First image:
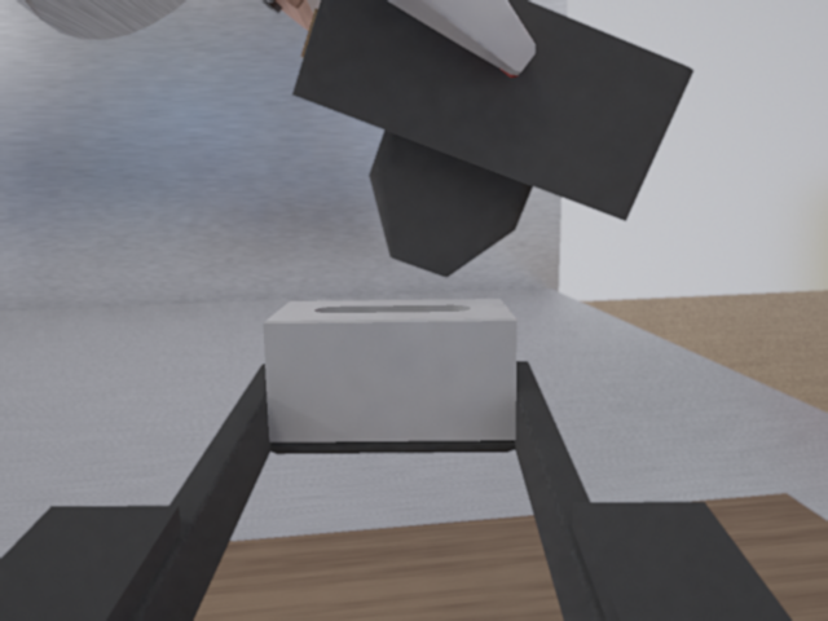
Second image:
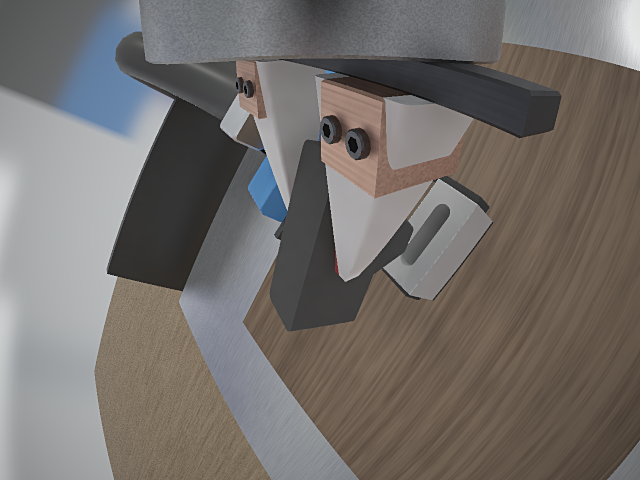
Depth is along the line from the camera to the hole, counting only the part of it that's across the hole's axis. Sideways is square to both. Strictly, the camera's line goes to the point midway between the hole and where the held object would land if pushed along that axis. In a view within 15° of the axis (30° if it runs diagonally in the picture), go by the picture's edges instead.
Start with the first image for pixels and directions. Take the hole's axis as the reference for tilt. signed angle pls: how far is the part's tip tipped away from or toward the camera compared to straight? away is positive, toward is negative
+5°
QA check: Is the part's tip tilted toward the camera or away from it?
The tip is tilted 5° away from the camera.
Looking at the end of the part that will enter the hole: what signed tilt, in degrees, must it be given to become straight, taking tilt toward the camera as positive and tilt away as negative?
5°
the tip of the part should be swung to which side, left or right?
right
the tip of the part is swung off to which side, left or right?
left
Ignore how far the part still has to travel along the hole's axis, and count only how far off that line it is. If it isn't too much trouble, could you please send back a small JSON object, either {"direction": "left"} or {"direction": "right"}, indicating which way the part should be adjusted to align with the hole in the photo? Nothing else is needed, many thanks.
{"direction": "left"}
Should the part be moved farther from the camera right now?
Yes
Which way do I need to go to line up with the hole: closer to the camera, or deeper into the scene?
Deeper into the scene.
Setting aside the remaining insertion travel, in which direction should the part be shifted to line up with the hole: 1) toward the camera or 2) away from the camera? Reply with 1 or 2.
2
